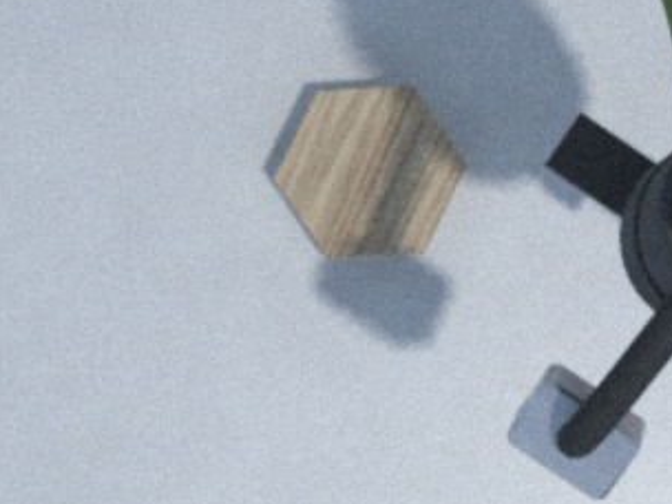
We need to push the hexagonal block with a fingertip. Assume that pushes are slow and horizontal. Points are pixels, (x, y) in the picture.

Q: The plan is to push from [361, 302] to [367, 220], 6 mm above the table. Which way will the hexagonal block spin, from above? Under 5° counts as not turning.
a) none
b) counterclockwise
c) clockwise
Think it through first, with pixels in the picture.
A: In the picture, it goes mostly up.
The center of mass is at [370, 172].
The push's line passes through the center of mass.
Pushing up, through the center of mass, slides it with almost no turn.
Answer: a
